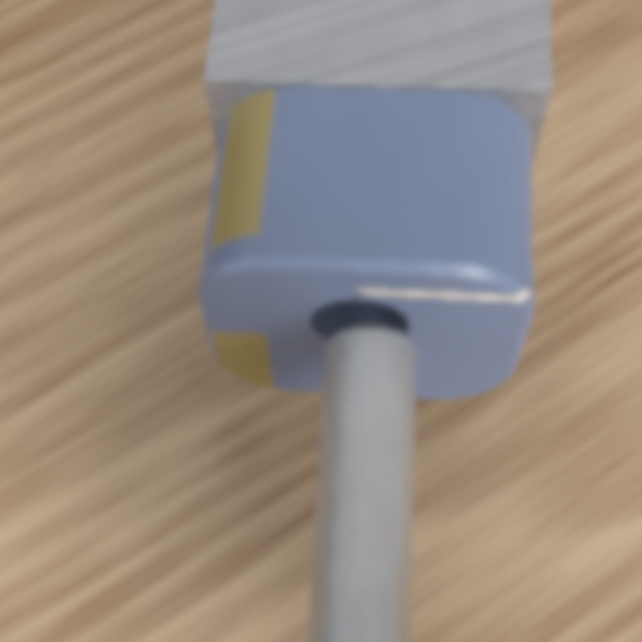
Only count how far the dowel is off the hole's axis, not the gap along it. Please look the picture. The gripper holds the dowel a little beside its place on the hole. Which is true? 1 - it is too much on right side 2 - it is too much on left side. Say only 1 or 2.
1
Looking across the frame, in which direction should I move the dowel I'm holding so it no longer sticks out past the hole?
To the left.
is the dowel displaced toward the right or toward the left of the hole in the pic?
toward the right
